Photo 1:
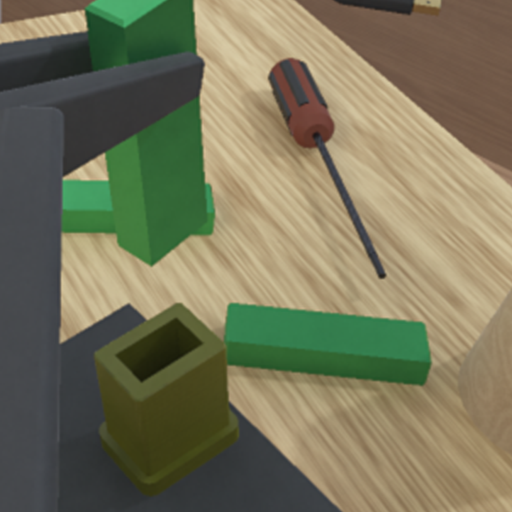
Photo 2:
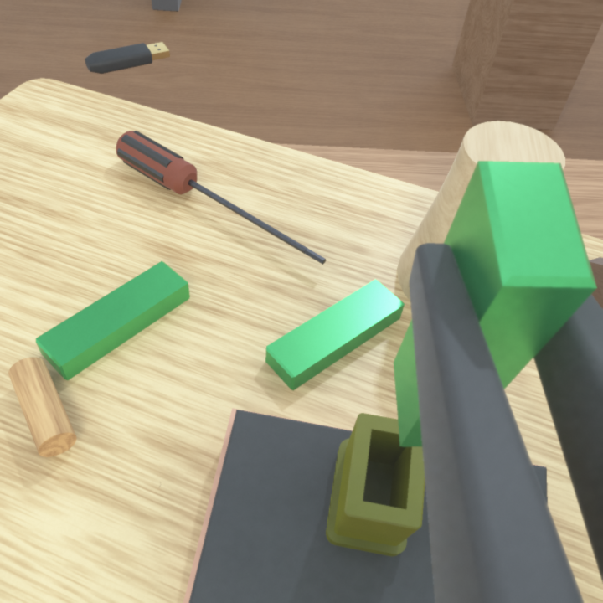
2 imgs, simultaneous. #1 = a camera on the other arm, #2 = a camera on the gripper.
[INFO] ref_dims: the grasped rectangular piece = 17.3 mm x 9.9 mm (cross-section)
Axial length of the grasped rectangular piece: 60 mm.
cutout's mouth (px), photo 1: [159, 349]
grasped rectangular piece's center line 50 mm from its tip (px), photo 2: [505, 266]
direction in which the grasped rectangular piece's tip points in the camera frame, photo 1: [0.12, 0.72, 0.69]

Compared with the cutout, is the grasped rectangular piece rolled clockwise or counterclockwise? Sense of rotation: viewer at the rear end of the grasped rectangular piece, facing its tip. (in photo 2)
counterclockwise

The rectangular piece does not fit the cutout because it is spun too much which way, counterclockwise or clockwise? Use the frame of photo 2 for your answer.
counterclockwise
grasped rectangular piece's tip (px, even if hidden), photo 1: [163, 236]
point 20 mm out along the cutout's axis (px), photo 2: [403, 444]

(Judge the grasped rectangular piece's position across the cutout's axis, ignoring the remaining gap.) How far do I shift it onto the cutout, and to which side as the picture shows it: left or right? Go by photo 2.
1 mm to the left

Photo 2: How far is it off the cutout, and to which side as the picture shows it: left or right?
1 mm to the right
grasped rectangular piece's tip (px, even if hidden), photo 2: [420, 404]
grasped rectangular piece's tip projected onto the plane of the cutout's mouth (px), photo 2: [391, 452]

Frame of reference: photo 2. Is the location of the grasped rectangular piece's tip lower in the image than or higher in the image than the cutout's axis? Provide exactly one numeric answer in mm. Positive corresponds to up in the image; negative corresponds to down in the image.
4

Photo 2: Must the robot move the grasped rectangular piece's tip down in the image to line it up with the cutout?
yes
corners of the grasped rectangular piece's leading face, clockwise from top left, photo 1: [123, 248], [174, 207], [202, 224], [151, 266]
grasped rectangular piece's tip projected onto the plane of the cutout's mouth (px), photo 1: [174, 341]
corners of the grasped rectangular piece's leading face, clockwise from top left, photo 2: [396, 367], [436, 368], [445, 444], [403, 443]
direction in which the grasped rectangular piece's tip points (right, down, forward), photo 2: [-0.04, 0.50, 0.87]
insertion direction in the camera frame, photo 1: [0.12, 0.72, 0.69]
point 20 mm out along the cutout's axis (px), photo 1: [152, 290]
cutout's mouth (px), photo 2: [388, 467]
